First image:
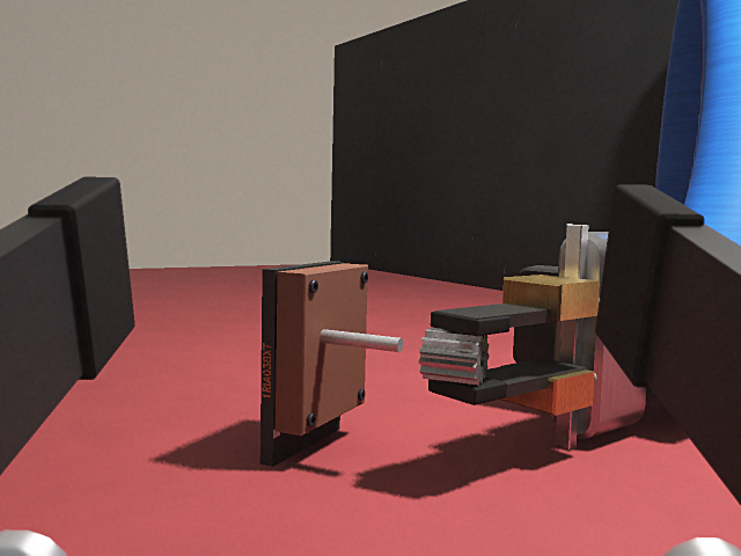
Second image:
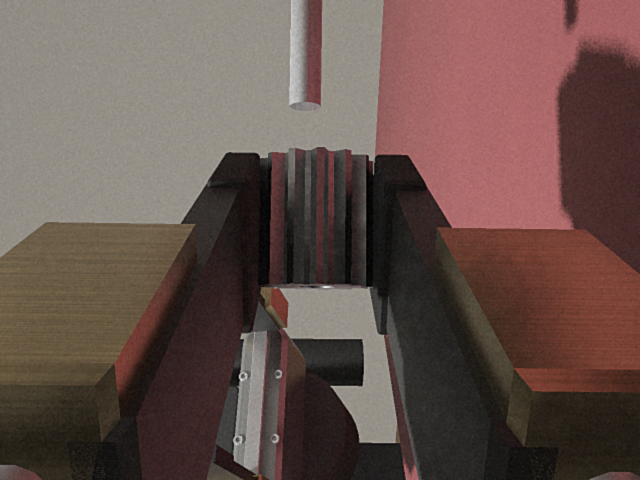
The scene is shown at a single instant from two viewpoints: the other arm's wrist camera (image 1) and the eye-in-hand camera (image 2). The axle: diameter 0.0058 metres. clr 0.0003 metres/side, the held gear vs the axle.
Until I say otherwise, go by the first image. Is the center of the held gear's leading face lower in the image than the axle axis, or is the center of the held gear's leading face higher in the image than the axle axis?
Lower

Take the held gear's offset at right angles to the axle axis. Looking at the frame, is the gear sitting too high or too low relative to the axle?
Too low

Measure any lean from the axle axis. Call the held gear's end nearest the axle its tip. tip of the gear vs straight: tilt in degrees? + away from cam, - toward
-3°

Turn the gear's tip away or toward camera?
away

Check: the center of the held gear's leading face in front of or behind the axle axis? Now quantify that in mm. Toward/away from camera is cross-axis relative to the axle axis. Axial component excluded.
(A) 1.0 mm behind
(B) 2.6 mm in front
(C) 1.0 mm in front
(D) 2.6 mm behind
D

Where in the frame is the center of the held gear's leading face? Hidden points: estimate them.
(427, 353)

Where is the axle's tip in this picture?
(400, 345)

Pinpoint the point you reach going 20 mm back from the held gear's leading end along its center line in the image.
(476, 358)

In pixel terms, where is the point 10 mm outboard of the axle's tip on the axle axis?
(423, 347)

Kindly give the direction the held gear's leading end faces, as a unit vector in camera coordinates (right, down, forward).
[-0.92, -0.07, 0.39]

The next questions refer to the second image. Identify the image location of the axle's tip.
(305, 106)

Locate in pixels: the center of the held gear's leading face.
(316, 162)

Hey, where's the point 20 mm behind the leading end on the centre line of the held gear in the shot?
(315, 272)

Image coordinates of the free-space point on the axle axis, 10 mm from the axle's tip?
(304, 160)

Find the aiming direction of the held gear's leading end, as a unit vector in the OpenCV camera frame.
[0.01, -0.99, 0.12]

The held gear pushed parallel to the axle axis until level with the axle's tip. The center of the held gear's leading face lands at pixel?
(317, 103)

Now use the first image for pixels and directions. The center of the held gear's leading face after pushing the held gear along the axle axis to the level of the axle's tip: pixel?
(402, 350)

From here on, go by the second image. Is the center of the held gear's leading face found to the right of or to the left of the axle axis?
Right

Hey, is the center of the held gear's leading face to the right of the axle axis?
Yes
